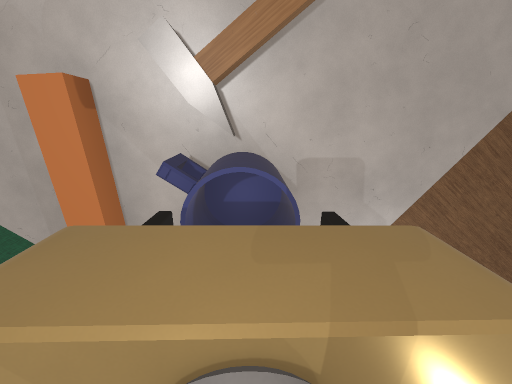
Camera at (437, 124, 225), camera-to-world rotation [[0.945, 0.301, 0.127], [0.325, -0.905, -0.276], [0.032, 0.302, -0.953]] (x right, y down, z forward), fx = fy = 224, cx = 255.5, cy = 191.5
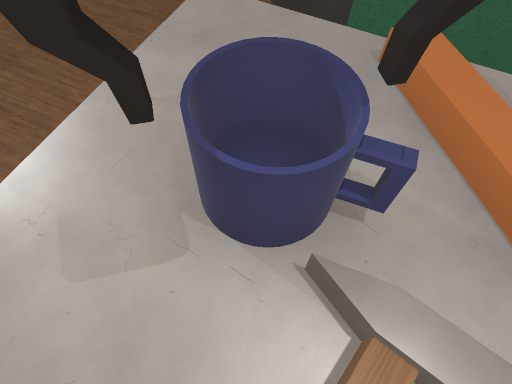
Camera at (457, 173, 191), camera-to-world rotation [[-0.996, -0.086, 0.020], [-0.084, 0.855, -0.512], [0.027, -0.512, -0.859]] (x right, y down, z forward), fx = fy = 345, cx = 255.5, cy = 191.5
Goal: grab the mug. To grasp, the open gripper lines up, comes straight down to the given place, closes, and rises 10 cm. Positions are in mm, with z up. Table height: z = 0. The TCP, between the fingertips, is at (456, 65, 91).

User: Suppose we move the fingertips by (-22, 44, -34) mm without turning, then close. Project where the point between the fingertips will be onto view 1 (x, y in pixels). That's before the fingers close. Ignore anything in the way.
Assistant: (238, 139)

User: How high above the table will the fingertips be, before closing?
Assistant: 56 mm

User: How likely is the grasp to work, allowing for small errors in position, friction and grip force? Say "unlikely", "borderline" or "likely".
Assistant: unlikely
